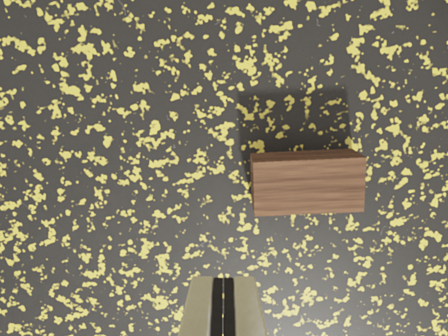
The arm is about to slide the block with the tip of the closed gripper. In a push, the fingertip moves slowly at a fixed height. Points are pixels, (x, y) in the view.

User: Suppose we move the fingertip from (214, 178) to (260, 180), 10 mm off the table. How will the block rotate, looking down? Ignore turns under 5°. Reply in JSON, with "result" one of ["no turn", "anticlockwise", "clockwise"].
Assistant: {"result": "no turn"}
